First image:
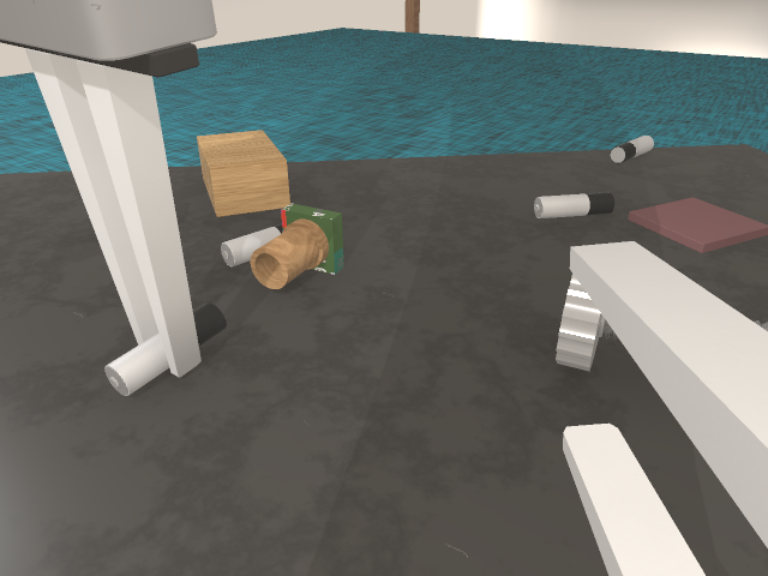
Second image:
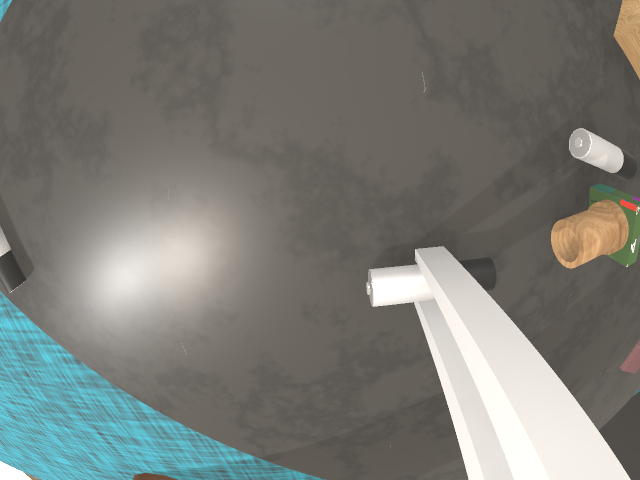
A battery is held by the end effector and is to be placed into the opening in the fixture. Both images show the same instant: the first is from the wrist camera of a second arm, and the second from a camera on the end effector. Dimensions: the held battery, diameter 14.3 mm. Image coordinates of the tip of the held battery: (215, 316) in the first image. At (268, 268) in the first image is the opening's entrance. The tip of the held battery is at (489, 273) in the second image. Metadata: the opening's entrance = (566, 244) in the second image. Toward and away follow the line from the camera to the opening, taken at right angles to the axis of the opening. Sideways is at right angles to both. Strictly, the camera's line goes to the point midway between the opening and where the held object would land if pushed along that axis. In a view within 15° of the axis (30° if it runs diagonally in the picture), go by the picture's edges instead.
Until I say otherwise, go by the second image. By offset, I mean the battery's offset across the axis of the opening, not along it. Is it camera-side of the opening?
No.
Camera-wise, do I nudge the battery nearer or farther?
nearer
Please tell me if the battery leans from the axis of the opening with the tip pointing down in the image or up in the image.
Down
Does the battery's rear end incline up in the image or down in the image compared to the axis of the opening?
Up
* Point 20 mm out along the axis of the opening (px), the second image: (535, 256)
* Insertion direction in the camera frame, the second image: [0.97, -0.25, -0.02]
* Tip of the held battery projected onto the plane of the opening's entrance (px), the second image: (561, 246)
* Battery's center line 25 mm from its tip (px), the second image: (433, 281)
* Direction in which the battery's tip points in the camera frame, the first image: [0.58, -0.47, 0.67]
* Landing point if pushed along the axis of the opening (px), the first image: (273, 275)
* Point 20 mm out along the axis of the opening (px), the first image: (243, 286)
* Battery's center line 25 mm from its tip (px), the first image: (169, 346)
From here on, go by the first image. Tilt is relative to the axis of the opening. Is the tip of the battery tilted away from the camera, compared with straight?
No
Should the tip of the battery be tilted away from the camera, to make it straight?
Yes
